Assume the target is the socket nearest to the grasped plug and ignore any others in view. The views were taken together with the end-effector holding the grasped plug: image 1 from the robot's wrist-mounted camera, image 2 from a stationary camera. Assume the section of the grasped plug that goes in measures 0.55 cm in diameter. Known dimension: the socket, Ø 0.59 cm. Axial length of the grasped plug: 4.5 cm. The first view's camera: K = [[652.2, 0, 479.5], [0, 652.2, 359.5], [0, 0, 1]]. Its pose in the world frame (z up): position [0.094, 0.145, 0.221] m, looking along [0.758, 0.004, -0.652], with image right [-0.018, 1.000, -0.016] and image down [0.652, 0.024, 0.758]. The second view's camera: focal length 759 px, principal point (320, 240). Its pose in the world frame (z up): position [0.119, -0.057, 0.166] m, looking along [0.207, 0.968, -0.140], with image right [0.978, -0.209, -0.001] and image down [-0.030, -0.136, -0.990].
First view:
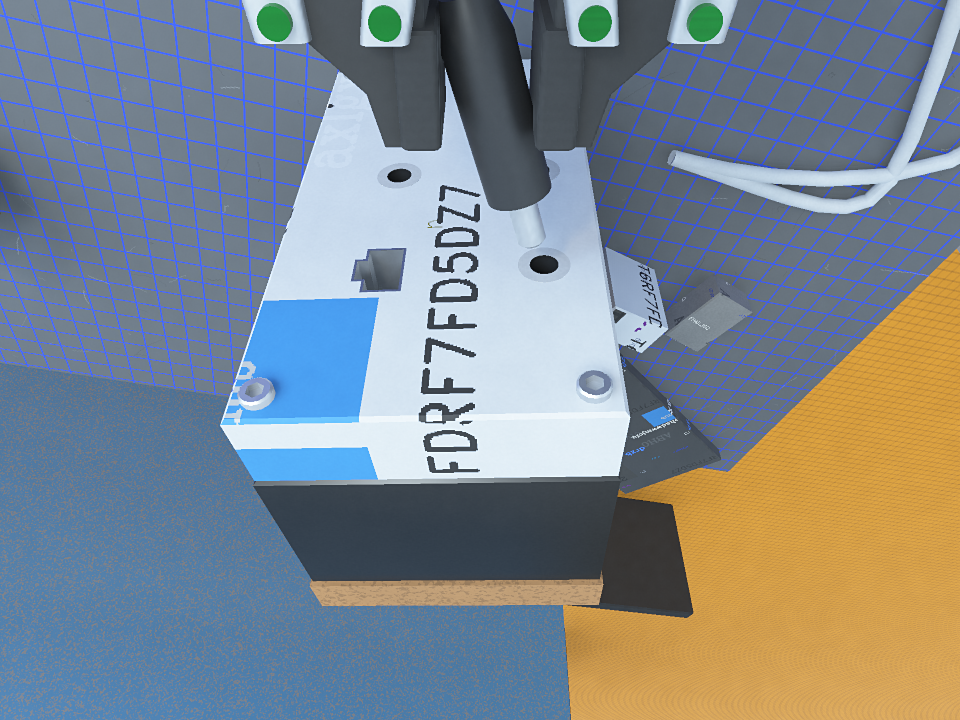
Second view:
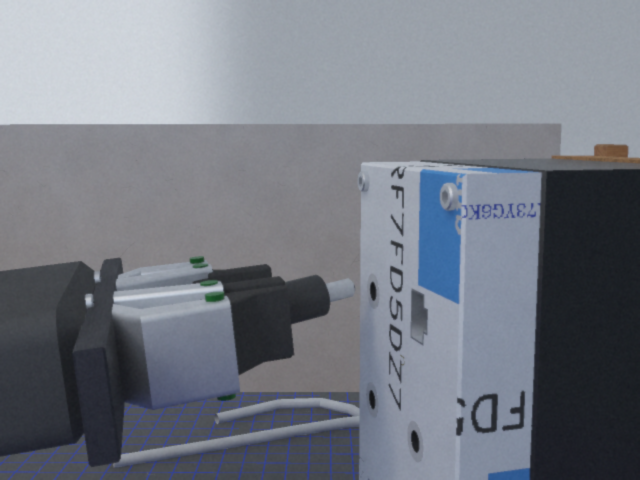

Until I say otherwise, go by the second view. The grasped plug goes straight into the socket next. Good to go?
No. Swing the grasped plug's tail end 9° up in the image and 12° away from the camera, pivoting on its leading end. Move the grasped plug 2 mm down in the image and 3 mm away from the camera. Then slide it straight in.
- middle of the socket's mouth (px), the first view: (544, 264)
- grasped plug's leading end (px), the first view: (532, 242)
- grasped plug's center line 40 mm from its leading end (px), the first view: (473, 27)
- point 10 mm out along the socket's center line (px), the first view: (545, 225)
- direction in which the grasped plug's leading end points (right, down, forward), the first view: [0.28, 0.71, 0.64]
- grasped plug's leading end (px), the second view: (351, 287)
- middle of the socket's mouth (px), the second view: (373, 291)
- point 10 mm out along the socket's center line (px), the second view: (341, 293)
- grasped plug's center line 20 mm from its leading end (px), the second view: (291, 302)
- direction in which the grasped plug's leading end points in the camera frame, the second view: [0.86, -0.18, 0.47]
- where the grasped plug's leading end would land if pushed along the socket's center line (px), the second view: (376, 285)
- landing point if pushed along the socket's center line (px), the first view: (532, 272)
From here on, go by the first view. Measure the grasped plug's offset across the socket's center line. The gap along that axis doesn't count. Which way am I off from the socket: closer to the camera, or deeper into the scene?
Closer to the camera.
